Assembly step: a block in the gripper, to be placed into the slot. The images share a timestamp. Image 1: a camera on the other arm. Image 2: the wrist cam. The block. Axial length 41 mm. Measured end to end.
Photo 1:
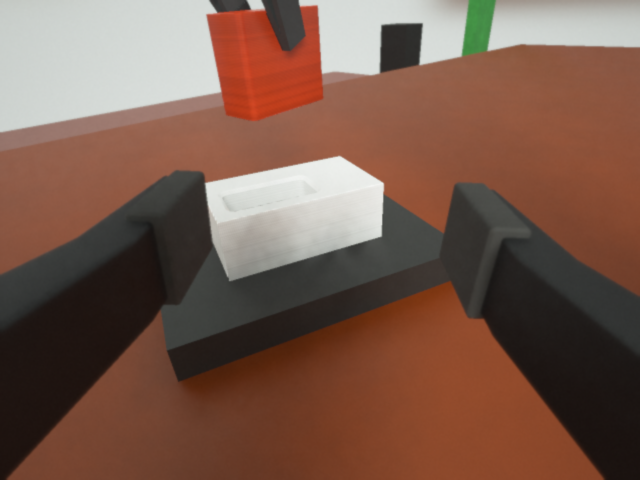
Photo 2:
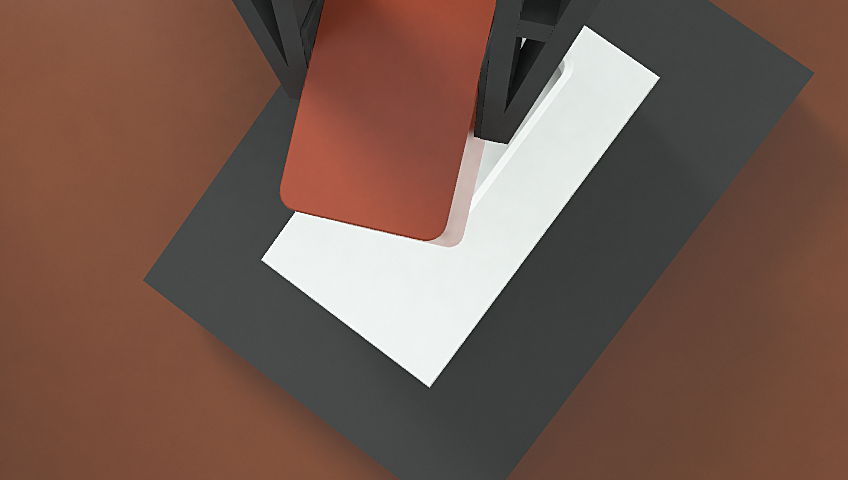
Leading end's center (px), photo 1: (276, 106)
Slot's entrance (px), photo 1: (269, 191)
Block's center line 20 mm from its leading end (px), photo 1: (271, 62)
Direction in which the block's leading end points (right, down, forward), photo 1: [0.06, 0.84, 0.54]
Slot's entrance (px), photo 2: (470, 114)
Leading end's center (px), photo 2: (428, 113)
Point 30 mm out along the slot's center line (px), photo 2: (463, 91)
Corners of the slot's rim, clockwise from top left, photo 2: (489, 3), (571, 61), (451, 224), (372, 166)
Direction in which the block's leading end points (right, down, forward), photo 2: [0.11, 0.03, 0.99]
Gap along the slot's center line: 44.3 mm
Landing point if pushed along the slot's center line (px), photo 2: (446, 142)
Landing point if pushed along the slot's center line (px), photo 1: (285, 188)

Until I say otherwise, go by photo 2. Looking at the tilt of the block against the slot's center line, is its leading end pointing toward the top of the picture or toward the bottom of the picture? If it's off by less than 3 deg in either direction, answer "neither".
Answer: neither

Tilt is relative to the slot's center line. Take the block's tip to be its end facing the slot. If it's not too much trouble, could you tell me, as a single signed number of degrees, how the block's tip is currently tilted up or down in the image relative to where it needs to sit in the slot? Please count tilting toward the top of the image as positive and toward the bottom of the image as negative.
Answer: -2.0°

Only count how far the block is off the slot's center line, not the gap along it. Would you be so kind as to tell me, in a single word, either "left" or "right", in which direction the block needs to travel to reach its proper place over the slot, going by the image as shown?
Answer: right

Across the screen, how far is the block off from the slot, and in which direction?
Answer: 5.8 mm to the left

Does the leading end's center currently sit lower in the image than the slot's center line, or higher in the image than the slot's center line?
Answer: Lower

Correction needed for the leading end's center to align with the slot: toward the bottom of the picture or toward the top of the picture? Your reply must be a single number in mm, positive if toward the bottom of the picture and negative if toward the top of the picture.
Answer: -6.7

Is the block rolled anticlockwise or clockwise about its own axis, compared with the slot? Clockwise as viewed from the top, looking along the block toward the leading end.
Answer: Anticlockwise

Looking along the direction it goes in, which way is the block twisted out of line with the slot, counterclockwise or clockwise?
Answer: It's twisted 23.4° counterclockwise out of line.

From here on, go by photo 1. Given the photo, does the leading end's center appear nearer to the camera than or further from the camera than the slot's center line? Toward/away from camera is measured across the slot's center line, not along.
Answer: Further

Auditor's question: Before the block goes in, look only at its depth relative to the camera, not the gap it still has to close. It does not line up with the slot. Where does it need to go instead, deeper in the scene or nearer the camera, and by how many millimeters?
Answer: Nearer the camera, 1.9 mm

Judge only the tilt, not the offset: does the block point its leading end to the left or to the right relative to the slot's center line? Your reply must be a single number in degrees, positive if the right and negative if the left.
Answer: 1.2

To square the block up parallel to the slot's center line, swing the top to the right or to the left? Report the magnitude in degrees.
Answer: 1.2 deg right
